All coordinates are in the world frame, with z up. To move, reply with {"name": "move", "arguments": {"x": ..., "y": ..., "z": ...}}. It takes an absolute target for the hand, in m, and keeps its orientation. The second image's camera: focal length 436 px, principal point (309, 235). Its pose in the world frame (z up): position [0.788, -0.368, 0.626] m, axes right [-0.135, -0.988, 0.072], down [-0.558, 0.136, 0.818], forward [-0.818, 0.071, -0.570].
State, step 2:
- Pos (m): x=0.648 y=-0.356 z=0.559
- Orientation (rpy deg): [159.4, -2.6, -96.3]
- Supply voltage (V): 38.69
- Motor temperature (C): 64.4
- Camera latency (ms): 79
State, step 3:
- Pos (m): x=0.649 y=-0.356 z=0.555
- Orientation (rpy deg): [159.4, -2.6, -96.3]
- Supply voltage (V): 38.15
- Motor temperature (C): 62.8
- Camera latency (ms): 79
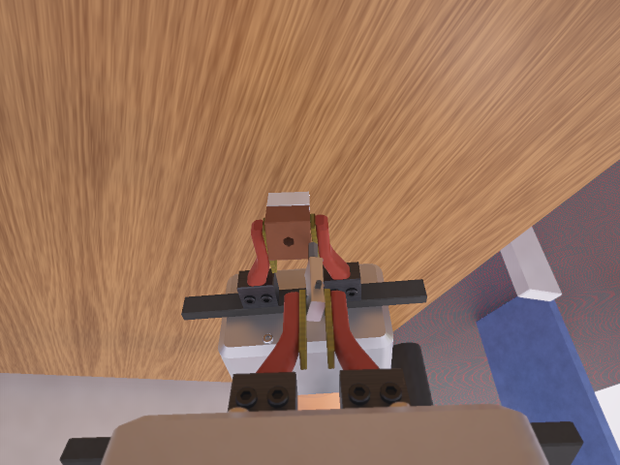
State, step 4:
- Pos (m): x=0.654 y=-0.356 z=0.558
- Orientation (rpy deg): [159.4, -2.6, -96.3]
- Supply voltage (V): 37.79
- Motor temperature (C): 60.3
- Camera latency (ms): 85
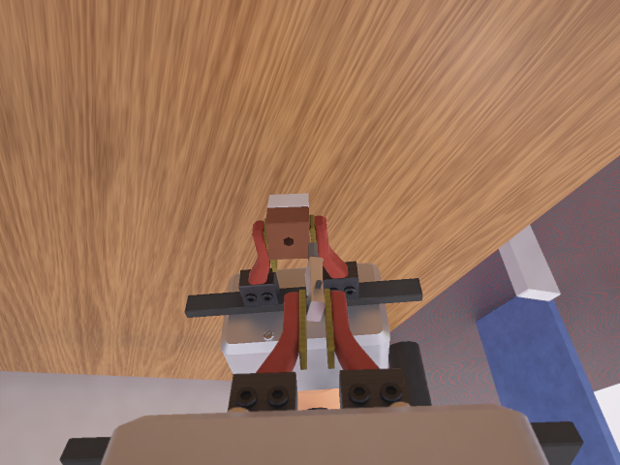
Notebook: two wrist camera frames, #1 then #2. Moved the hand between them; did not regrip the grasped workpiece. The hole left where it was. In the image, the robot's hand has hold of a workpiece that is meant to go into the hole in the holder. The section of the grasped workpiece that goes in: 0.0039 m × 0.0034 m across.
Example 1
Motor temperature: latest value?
60.3 C
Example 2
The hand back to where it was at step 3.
{"name": "move", "arguments": {"x": 0.649, "y": -0.356, "z": 0.555}}
